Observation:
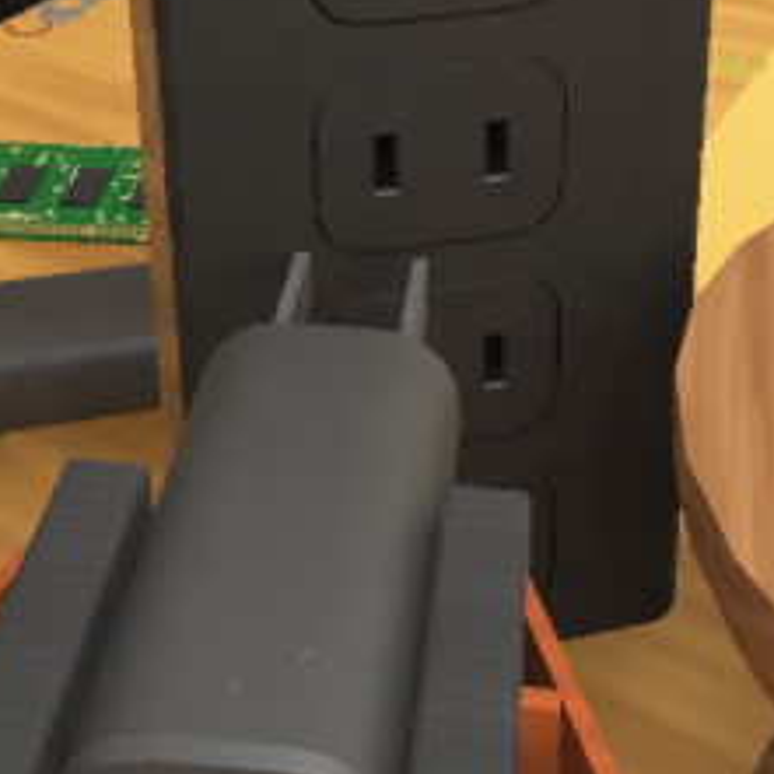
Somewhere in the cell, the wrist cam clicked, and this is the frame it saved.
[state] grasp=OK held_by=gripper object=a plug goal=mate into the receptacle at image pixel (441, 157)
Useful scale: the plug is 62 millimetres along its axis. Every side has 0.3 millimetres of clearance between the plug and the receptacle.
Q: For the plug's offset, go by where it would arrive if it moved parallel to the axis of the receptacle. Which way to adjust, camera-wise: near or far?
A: Near.

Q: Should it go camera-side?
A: Yes.

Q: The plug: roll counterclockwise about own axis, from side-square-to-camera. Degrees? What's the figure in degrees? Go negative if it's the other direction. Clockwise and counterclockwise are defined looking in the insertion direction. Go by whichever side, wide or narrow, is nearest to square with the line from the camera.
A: 12.3

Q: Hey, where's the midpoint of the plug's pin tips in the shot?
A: (362, 277)

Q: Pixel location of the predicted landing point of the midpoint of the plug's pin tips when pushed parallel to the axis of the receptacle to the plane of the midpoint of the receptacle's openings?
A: (351, 240)

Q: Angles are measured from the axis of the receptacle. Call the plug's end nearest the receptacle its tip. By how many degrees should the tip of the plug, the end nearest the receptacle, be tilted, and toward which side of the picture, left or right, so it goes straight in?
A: 18.3° to the left

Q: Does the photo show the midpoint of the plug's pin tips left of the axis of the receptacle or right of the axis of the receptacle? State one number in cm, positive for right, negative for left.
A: -1.3

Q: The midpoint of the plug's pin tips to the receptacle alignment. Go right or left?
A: right

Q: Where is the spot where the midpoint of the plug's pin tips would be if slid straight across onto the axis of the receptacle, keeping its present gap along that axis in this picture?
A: (456, 191)

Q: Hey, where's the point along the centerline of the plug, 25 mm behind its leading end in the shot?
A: (321, 450)

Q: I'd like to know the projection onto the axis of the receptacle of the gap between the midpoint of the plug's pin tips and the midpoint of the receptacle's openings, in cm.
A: 0.7 cm
